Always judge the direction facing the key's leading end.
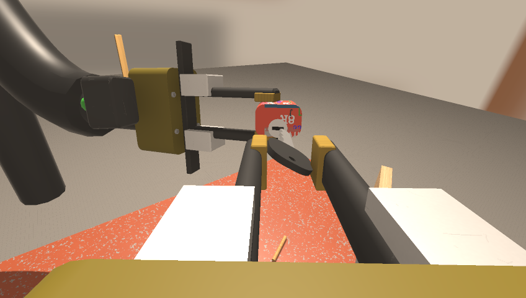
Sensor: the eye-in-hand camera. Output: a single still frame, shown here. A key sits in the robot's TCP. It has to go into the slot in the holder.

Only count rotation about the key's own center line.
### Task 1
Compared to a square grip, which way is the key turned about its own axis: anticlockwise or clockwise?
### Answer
anticlockwise
